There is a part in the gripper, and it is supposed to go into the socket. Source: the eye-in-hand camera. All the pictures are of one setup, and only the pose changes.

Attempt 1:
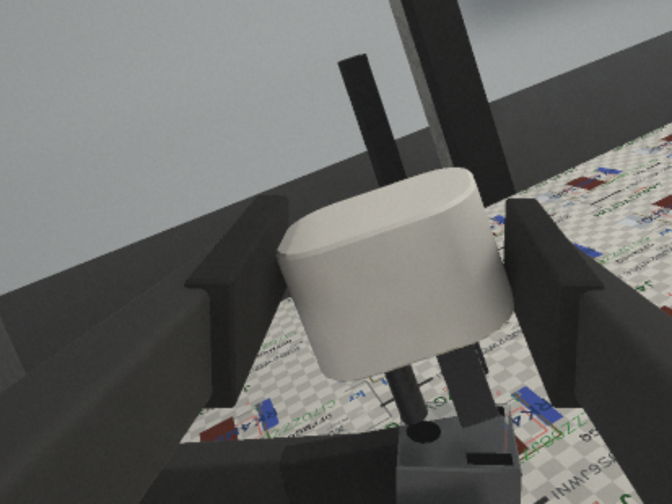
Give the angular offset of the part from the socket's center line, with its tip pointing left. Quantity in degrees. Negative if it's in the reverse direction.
-19.8
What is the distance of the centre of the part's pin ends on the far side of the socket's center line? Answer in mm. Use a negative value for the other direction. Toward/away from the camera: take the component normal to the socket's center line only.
-0.9

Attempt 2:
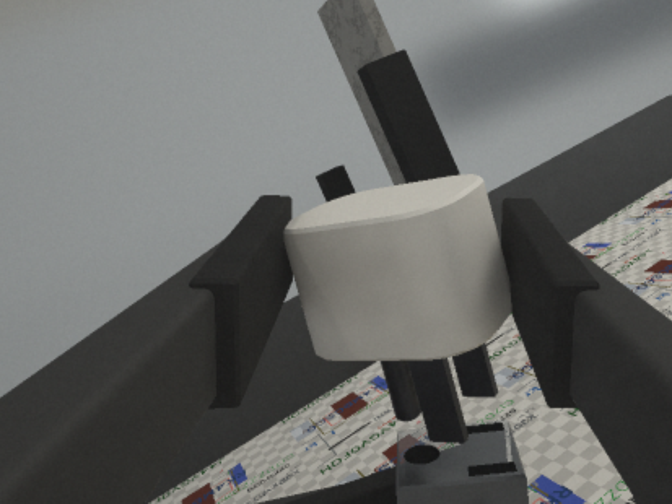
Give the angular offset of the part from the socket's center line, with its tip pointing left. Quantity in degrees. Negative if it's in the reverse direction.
-9.8
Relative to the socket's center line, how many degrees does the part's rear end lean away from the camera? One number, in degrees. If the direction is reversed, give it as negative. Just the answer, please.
-2.0
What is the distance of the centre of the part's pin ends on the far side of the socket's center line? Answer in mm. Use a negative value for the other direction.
0.0

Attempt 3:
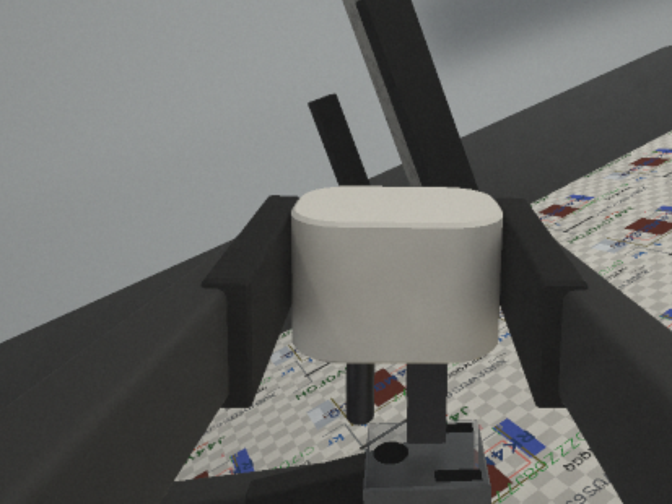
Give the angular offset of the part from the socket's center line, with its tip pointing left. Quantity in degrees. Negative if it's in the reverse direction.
2.0
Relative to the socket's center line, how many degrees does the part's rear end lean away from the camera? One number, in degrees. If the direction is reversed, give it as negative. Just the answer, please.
0.3
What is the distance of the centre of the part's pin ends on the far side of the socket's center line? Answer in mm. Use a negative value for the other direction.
0.2

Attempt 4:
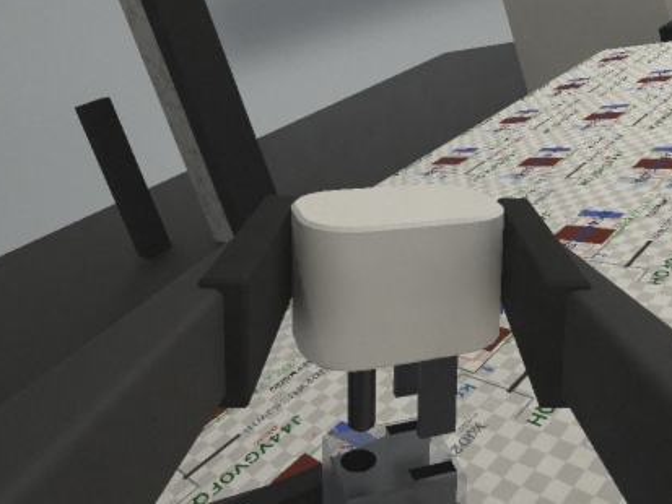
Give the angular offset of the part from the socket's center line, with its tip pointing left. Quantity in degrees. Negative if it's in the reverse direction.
0.1
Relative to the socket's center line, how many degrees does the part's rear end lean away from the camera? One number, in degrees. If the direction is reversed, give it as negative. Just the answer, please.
0.1
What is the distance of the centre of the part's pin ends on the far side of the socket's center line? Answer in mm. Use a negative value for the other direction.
-0.1

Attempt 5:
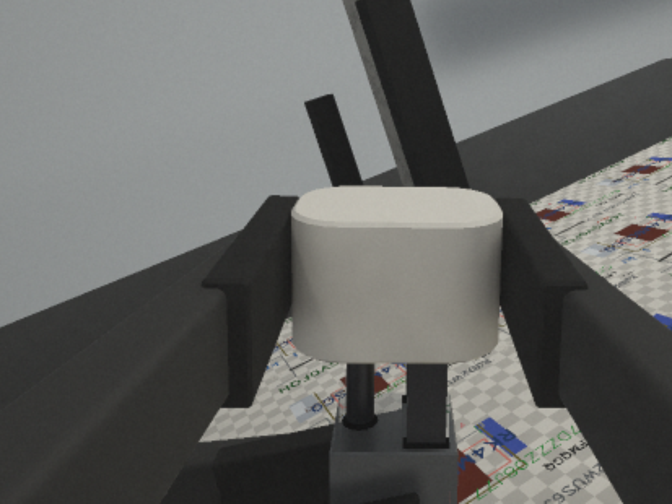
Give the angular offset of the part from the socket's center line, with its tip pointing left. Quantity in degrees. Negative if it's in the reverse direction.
0.0
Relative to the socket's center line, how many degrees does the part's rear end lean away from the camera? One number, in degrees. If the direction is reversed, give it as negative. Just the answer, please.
0.0
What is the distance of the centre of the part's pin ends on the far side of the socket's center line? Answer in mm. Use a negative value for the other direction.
0.0

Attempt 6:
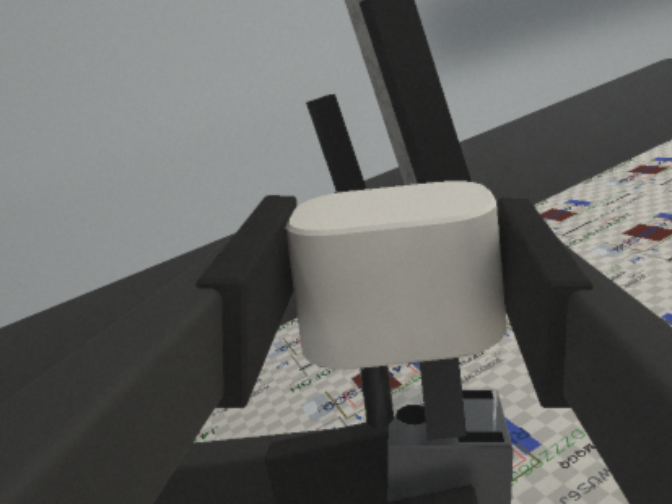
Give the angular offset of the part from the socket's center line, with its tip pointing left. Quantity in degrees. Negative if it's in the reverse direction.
-6.8
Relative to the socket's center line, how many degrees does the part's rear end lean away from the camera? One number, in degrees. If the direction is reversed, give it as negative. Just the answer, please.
-0.7
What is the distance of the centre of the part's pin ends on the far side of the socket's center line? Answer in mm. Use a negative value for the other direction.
-2.9

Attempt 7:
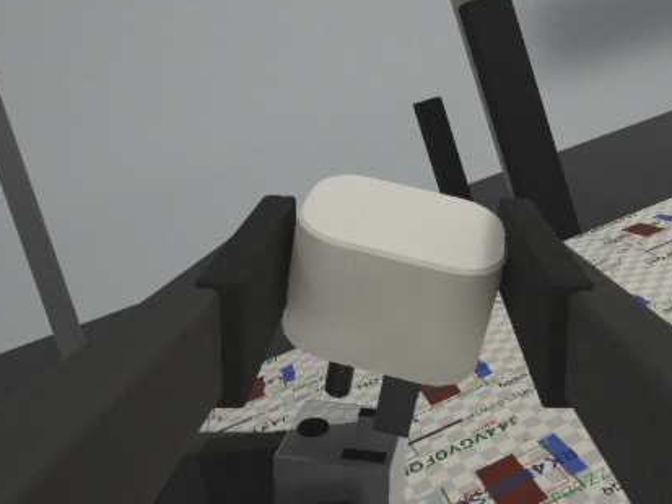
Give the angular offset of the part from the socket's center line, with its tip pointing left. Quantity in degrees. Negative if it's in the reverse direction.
8.6
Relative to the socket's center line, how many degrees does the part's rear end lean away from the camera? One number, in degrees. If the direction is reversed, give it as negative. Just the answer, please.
-14.3
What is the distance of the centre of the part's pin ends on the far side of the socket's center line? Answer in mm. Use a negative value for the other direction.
-1.1

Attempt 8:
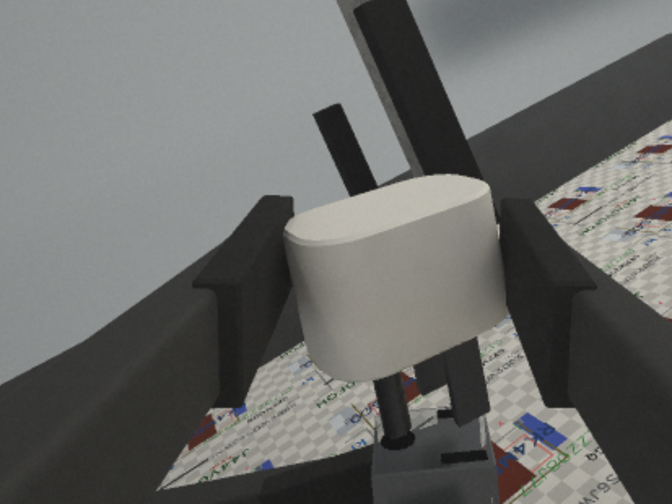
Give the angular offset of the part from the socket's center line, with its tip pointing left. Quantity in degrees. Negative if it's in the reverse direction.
-5.9
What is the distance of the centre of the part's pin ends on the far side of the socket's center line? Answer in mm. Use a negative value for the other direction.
-2.0
